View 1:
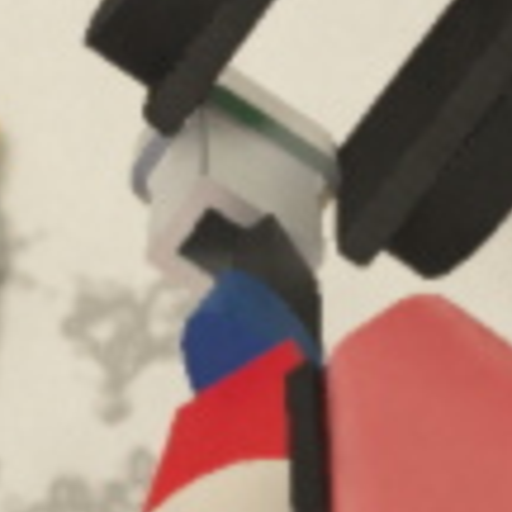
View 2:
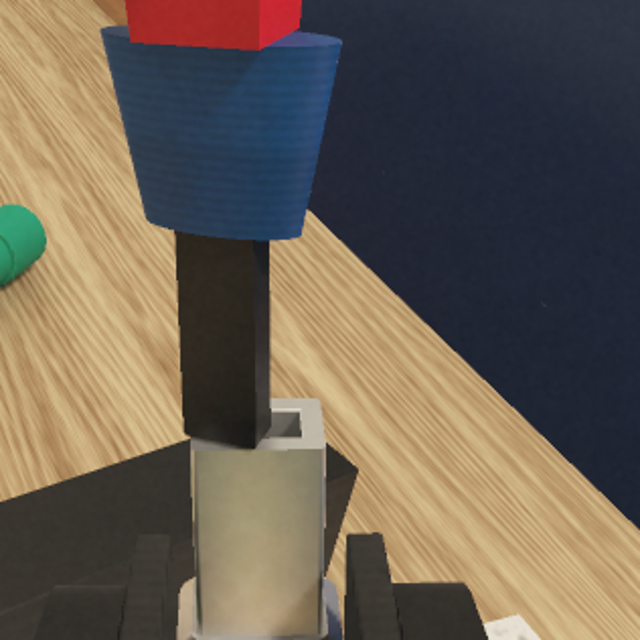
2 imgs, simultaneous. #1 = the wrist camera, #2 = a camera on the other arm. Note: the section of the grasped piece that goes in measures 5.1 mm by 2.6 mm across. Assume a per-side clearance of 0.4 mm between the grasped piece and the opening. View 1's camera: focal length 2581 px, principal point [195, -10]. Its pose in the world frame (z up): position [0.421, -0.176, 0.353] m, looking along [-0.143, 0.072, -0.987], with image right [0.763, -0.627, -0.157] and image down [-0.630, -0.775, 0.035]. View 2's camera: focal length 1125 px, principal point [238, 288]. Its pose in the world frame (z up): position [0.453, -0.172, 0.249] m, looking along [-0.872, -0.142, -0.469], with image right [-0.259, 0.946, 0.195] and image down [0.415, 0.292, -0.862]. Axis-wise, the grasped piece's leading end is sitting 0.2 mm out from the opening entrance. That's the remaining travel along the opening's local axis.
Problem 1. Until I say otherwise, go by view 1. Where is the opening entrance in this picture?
[234, 257]
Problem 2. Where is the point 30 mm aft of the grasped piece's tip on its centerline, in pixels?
[277, 473]
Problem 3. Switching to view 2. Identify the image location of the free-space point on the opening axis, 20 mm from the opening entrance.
[254, 131]
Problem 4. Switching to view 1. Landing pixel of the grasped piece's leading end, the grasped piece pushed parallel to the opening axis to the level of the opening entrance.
[277, 256]
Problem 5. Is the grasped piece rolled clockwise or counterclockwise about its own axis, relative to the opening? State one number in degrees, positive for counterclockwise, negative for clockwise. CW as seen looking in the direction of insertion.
-22
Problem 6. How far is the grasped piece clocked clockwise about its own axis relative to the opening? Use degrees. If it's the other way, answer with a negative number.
22
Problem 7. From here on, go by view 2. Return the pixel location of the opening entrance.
[257, 423]
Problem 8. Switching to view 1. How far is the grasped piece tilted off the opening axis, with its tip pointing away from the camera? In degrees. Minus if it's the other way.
-1
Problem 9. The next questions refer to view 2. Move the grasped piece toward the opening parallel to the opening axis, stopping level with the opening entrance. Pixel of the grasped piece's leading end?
[227, 435]
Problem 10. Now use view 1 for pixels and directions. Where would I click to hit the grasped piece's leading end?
[277, 257]
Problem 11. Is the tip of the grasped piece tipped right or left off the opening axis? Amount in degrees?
Right, 1 deg
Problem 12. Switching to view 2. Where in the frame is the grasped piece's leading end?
[227, 432]
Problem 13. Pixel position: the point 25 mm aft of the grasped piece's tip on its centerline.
[217, 45]
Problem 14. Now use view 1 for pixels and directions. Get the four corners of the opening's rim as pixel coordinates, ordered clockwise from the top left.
[209, 206], [292, 262], [259, 307], [176, 253]
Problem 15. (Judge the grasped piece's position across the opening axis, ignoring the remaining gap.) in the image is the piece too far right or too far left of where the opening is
too far right
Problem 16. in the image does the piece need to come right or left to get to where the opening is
left
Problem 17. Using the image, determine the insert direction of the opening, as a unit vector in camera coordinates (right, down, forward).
[0.02, -0.20, 0.98]
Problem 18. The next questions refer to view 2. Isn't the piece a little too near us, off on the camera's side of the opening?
Yes
